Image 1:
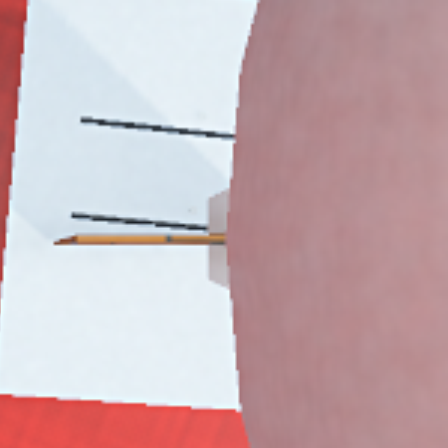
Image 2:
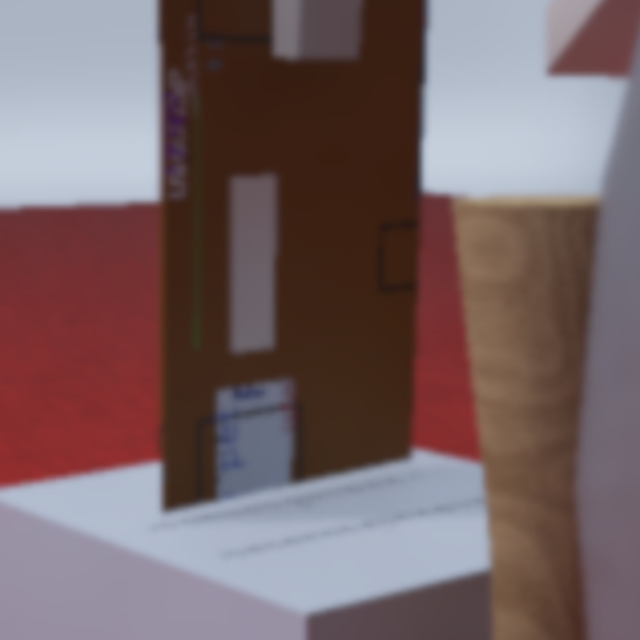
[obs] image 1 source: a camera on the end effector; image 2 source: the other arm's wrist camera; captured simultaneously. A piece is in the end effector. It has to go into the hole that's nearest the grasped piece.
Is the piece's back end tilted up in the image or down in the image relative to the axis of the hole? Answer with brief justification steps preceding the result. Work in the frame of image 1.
Tip at [175, 243]
50 mm back along its center line: [222, 240]
If it were straight, that would be at [222, 262]
The difference has a component of 21.0 px up in the image
At about 5.82 px/mm, that's 21.0 / 5.82 = 3.6 mm
Its back end leans asin(3.6 / 50) = 4° that way, so its tip points down in the image
So: Up
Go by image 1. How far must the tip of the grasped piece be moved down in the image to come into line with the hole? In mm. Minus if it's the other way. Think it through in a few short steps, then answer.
Tip at [175, 243], hole at [191, 226]
Gap along the axis ≈ 1.5 mm
Pushed straight in, it lands at [174, 242]
Its miss has a component of 15.9 px down in the image
Scale that way ≈ 4.43 px/mm
Offset = 15.9 / 4.43 = 3.6 mm
So: -3.6
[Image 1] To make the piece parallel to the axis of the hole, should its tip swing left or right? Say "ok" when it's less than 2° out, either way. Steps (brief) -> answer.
Tip at [175, 243]
50 mm back along its center line: [222, 240]
If it were straight, that would be at [222, 262]
The difference has a component of 0.4 px left
At about 5.72 px/mm, that's 0.4 / 5.72 = 0.1 mm
Its back end leans asin(0.1 / 50) = 0° that way
So: ok
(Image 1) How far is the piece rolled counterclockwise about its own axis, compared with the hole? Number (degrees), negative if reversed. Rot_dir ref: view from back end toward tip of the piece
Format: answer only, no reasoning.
+5
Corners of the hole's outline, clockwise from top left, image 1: [76, 213], [302, 234], [302, 240], [75, 218]
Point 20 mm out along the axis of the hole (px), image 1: [208, 231]
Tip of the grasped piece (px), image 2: [294, 484]
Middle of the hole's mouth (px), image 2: [291, 500]
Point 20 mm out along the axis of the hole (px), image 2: [287, 379]
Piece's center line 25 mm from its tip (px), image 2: [296, 336]
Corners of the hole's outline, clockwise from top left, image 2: [150, 526], [412, 475], [416, 476], [154, 528]
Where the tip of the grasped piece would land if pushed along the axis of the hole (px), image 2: [294, 493]
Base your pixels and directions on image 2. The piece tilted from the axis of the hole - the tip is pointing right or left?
Left
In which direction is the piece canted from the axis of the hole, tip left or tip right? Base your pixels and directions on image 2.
Left
